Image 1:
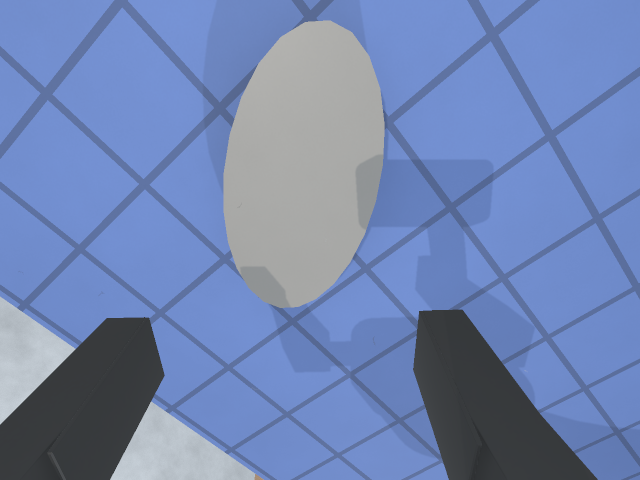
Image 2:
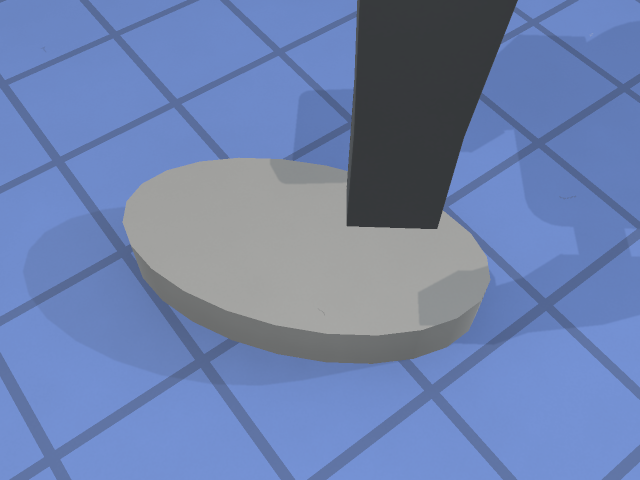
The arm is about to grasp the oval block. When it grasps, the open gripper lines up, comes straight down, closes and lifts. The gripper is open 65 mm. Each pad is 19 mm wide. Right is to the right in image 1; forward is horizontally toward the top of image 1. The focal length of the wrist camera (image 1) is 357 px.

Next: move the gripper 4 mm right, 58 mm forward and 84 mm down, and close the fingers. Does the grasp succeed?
Yes.
